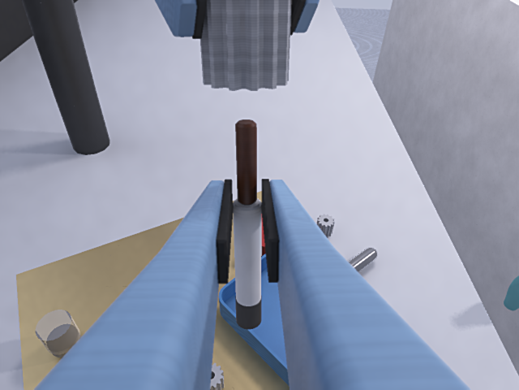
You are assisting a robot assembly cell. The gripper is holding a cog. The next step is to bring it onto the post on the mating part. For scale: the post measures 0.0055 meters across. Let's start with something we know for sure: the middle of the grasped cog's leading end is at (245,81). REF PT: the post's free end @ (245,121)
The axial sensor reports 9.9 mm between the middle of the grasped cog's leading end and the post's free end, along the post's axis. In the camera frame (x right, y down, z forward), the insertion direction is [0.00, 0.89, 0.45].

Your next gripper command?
It's lined up and straight, so slide it straight on.
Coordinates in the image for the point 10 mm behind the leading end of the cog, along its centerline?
(245,36)
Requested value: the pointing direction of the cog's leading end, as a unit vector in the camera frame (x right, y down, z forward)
[-0.01, 0.89, 0.46]
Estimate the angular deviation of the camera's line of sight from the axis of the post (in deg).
73 degrees
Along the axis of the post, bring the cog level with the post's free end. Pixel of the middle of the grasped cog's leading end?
(246,121)
